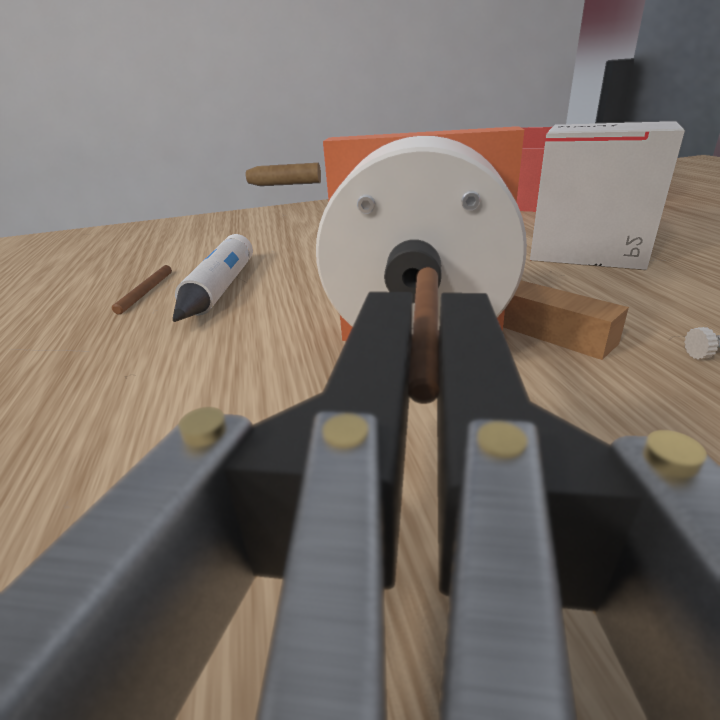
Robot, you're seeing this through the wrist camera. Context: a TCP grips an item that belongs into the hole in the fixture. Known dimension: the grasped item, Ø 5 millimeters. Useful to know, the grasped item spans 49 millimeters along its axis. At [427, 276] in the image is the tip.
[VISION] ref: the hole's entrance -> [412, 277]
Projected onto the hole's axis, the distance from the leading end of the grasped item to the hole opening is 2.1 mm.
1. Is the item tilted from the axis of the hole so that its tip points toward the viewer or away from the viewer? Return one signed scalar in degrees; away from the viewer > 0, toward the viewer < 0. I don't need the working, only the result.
0
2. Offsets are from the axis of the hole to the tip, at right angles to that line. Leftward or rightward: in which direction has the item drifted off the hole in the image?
Rightward
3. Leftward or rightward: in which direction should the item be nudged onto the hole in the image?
Leftward
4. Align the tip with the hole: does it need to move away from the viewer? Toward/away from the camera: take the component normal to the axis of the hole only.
Yes
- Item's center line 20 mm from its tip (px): [426, 311]
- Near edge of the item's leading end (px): [428, 269]
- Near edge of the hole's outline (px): [413, 267]
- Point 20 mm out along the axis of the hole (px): [408, 312]
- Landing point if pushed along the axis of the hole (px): [427, 273]
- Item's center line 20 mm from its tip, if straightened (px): [426, 311]
